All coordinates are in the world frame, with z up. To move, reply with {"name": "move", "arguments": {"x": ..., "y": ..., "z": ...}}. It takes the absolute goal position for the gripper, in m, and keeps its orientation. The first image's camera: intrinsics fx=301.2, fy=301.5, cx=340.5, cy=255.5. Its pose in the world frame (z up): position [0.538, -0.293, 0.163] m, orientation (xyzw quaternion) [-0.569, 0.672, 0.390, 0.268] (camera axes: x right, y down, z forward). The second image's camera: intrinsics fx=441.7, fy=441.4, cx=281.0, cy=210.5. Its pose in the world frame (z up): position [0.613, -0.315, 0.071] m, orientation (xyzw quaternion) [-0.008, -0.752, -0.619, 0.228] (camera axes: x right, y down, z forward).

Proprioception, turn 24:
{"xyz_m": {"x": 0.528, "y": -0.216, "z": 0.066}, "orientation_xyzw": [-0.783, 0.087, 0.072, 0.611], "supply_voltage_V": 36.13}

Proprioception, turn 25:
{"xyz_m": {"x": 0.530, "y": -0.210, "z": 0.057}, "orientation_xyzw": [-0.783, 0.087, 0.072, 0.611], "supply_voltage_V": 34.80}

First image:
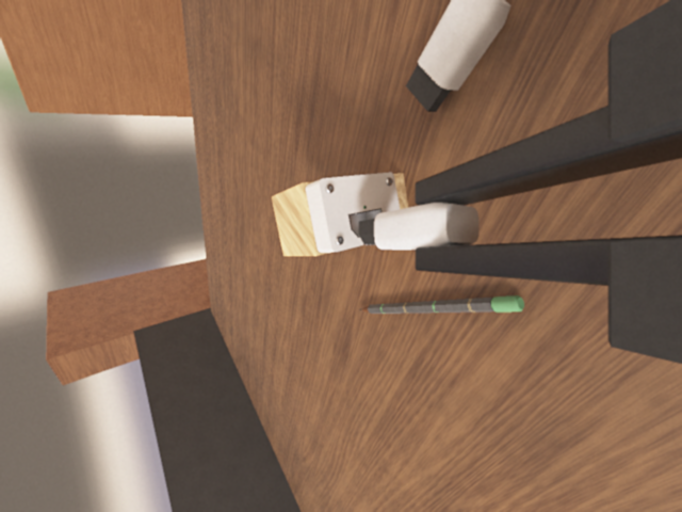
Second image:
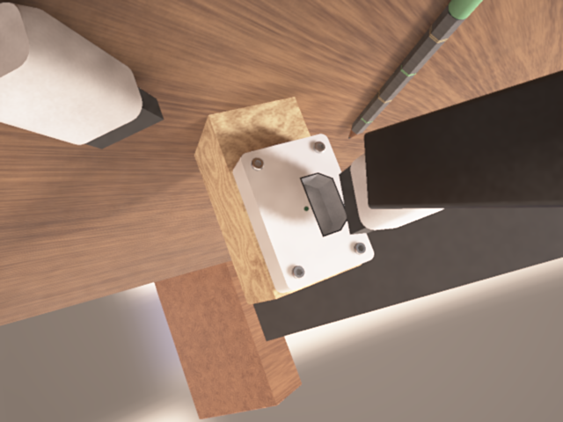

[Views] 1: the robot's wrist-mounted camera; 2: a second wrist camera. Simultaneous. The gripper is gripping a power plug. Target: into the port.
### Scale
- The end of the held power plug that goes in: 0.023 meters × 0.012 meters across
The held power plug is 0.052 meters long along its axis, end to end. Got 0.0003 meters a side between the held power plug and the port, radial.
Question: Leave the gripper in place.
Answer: {"name": "move", "arguments": {"x": 0.530, "y": -0.210, "z": 0.057}}
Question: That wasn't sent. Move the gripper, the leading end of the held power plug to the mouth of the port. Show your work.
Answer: Now at {"x": 0.530, "y": -0.210, "z": 0.057}
Move by {"x": 0.007, "y": 0.011, "z": -0.006}
x: 0.530 + 0.007 = 0.537
y: -0.210 + 0.011 = -0.199
z: 0.057 - 0.006 = 0.051
Answer: {"name": "move", "arguments": {"x": 0.537, "y": -0.199, "z": 0.051}}
